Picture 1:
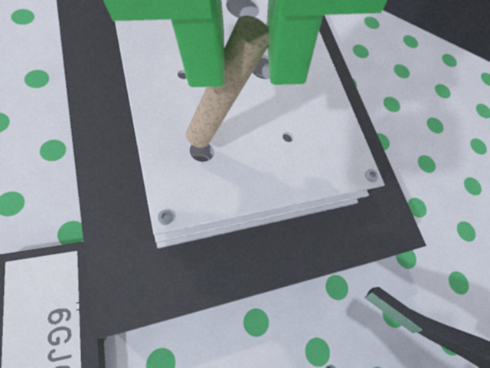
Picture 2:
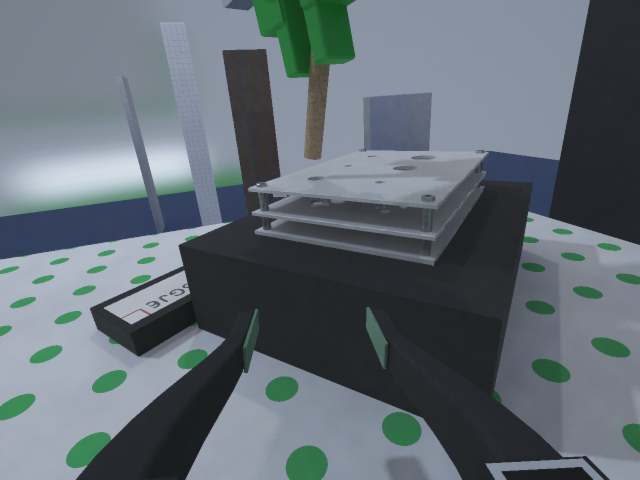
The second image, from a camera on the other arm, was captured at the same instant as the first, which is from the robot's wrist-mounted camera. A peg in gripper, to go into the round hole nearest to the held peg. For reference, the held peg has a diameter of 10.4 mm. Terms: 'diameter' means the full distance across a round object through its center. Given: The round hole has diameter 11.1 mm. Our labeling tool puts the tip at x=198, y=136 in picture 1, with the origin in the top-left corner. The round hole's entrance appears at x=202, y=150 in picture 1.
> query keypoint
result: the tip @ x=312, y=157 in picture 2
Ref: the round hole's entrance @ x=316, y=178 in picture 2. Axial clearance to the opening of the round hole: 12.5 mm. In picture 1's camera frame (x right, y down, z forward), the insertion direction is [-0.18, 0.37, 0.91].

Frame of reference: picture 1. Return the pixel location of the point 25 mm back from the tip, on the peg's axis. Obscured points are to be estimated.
x=217, y=99

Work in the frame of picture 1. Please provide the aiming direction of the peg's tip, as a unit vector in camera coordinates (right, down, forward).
[-0.38, 0.37, 0.85]

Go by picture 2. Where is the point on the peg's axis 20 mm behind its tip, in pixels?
x=315, y=122

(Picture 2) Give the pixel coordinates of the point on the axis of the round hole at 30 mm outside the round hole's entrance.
x=312, y=126

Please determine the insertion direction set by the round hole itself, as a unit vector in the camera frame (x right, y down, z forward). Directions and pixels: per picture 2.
[0.07, 0.92, 0.38]

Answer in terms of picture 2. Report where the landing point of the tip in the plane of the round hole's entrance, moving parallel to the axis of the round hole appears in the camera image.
x=314, y=177

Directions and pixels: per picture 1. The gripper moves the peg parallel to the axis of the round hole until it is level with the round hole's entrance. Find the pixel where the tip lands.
x=196, y=150

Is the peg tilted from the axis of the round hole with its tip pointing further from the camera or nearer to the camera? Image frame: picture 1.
Nearer

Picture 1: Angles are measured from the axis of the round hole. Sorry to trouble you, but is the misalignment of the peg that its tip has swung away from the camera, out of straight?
No

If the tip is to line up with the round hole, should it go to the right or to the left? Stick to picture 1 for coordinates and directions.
Right

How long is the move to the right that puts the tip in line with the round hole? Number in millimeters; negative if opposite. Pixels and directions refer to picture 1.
2.3

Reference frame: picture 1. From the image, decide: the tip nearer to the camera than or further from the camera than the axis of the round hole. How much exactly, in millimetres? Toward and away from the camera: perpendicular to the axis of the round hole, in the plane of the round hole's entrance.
0.2 mm nearer

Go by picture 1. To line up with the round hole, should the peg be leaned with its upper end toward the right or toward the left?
Its upper end should be leaned toward the left.

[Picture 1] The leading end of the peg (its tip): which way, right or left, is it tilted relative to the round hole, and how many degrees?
Left, 12°

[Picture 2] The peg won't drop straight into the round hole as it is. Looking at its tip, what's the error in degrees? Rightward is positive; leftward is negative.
-9°

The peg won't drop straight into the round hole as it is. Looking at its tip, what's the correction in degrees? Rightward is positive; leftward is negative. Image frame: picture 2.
+9°
